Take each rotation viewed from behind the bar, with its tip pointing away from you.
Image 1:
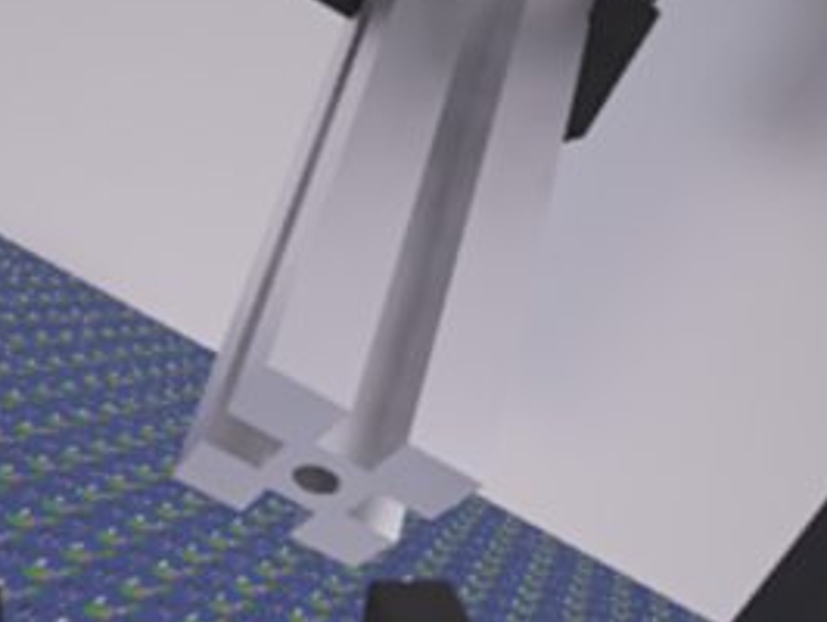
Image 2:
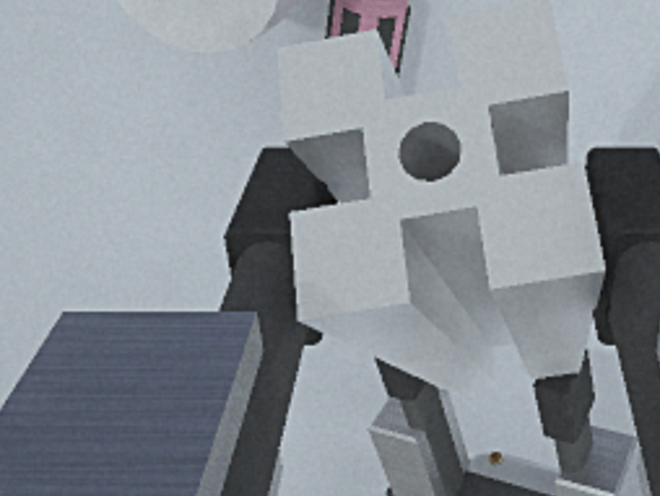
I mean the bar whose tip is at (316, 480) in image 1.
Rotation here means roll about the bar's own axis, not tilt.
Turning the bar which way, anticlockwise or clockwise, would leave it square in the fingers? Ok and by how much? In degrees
Clockwise, 8°
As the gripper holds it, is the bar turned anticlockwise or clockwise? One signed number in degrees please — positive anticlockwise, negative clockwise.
8
